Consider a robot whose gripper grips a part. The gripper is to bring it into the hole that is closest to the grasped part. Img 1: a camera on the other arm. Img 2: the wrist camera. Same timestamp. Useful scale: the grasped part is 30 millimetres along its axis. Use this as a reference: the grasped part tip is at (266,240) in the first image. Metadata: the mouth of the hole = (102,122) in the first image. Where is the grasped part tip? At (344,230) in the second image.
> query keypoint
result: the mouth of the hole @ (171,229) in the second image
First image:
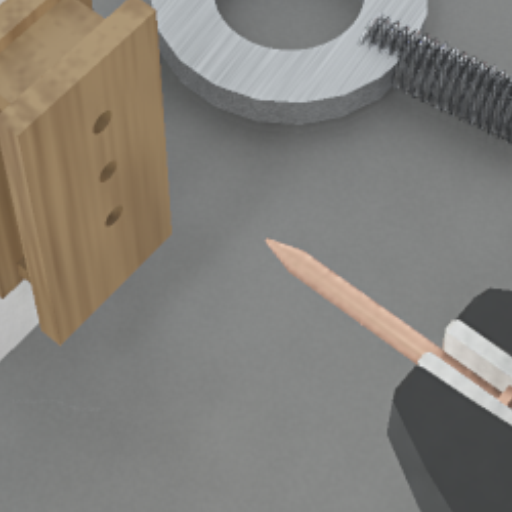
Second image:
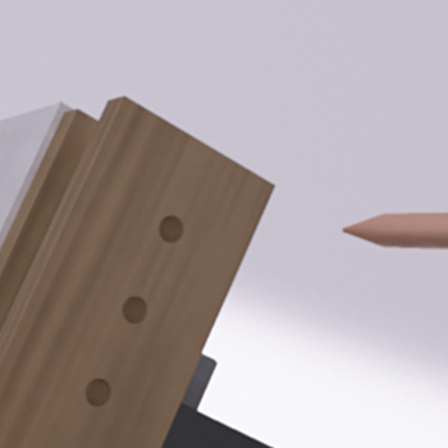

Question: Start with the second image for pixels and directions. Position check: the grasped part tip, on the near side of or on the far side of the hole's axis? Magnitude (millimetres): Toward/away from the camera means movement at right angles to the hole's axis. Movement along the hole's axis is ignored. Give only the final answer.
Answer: 0.0 mm
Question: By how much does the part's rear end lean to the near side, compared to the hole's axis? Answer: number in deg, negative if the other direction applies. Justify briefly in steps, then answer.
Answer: If it were straight, the part would be seen about 44° from end-on
It's seen about 44° from end-on
Its rear end leans 44 - 44 = 0°
=> 0
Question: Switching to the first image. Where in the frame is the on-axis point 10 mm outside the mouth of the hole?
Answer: (170,171)
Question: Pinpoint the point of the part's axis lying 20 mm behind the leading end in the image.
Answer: (422,352)
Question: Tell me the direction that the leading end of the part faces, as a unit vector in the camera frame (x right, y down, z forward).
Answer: [-0.75, -0.53, 0.40]
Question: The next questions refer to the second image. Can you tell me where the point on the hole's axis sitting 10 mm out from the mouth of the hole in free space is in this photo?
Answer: (233,229)
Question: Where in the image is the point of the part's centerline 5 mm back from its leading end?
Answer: (397,230)
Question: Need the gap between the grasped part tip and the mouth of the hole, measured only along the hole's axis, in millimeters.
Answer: 23.3 mm
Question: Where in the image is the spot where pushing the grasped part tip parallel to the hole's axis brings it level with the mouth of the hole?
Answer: (171,228)
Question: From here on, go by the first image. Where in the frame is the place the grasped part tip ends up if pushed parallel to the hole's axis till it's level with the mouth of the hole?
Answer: (102,122)
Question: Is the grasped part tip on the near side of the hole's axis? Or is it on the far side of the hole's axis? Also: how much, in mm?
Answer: 0.0 mm
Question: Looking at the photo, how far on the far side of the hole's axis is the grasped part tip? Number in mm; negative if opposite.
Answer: 0.0
